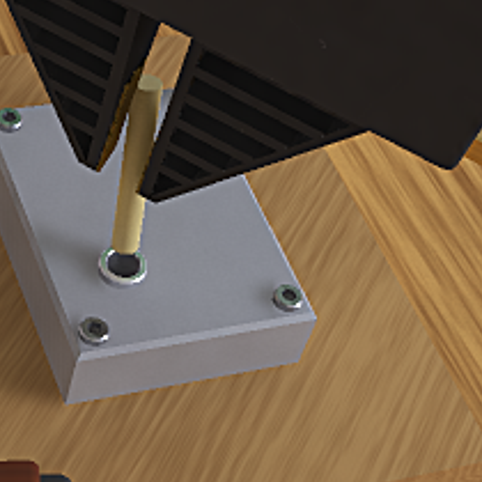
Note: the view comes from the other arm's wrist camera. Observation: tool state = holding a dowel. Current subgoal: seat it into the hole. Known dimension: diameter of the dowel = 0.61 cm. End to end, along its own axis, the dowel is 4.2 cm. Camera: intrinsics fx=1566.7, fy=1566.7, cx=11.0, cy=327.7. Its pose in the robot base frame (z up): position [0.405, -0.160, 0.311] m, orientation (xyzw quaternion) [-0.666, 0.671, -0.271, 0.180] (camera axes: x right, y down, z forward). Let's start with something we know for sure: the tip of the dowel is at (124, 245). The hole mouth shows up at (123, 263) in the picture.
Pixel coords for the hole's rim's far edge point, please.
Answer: (126, 250)

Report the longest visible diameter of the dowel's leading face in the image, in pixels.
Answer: 28 px

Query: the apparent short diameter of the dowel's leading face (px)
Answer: 17 px

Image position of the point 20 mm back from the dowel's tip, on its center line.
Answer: (135, 171)

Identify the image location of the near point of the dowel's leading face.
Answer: (122, 253)

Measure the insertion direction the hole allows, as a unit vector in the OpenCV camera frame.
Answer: [-0.12, 0.60, 0.79]

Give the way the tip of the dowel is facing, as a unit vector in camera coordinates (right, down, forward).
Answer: [-0.06, 0.75, 0.66]

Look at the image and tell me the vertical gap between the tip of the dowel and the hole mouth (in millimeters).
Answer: 3 mm

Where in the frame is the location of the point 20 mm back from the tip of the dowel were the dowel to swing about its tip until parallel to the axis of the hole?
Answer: (141, 184)

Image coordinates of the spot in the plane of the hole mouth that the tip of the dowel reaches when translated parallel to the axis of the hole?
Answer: (122, 254)

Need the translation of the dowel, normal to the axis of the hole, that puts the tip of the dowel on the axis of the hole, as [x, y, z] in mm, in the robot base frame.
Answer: [-2.5, 0.0, 0.0]

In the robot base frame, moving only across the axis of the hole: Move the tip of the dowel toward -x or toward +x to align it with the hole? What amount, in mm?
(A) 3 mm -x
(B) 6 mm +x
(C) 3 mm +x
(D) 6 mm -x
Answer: A

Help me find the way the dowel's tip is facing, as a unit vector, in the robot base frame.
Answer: [-0.19, -0.05, -0.98]

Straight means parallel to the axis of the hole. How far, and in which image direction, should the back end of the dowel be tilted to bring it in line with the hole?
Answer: 6° to the right

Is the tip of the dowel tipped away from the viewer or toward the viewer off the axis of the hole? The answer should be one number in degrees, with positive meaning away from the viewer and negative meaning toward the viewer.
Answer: -10

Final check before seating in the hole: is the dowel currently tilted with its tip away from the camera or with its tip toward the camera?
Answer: It is tilted with its tip 10° toward the camera.

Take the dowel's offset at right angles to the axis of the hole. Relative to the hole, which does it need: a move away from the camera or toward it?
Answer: toward

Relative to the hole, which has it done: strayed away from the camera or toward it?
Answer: away
